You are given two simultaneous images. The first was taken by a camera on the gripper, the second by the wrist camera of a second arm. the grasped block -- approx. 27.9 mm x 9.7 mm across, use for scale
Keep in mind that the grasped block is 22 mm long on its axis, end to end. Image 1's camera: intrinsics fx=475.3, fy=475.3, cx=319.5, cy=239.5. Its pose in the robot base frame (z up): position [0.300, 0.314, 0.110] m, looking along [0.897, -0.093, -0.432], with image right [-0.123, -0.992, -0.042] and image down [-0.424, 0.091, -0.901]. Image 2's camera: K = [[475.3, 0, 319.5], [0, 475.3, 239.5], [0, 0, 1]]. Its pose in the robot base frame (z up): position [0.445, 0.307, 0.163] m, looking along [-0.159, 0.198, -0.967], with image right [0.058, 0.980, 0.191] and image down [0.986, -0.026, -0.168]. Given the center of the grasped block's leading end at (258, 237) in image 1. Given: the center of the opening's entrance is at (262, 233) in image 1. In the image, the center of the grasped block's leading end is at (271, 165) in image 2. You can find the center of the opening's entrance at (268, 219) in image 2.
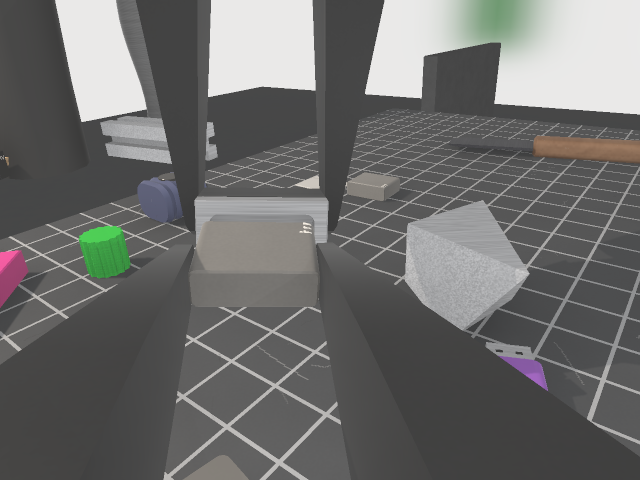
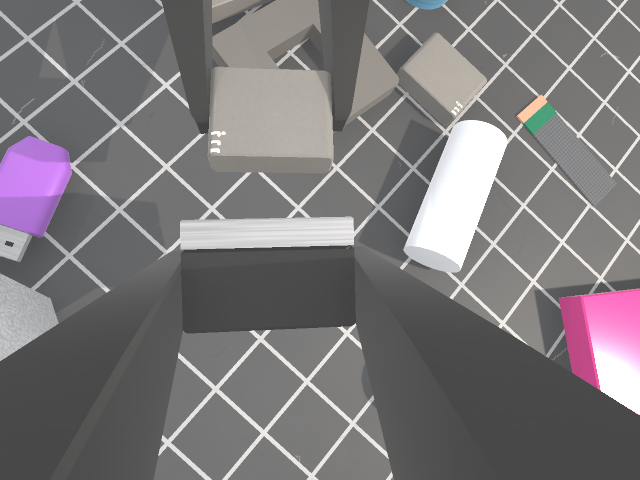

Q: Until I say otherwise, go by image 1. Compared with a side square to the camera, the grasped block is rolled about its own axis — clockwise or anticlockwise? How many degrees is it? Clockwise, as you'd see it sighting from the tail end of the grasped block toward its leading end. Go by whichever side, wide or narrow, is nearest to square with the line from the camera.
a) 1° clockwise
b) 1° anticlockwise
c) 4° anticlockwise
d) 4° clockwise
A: c
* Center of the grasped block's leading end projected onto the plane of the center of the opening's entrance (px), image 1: (258, 226)
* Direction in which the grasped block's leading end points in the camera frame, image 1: [-0.07, -0.51, 0.86]
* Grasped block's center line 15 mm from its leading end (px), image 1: (256, 271)
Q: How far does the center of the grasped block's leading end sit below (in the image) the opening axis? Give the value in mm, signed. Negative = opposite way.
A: -2.1
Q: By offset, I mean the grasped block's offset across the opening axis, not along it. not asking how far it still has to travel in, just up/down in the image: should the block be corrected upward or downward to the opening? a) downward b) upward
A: a
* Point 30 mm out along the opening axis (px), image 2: (265, 90)
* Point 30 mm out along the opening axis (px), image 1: (262, 267)
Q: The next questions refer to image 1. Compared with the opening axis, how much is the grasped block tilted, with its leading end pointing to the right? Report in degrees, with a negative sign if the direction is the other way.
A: 2
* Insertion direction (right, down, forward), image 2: [0.02, 1.00, 0.01]
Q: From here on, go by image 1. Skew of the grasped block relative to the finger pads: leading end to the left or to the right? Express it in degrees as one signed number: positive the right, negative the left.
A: 3
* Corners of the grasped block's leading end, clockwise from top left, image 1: (203, 221), (312, 223), (310, 253), (205, 252)
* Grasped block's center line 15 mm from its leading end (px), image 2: (271, 106)
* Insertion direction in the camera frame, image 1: [-0.11, -0.26, 0.96]
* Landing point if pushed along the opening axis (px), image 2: (272, 219)
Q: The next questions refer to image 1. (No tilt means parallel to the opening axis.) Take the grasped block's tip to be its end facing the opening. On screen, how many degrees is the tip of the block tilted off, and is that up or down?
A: 16°, up
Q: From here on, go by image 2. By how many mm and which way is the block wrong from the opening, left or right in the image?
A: 1.0 mm right
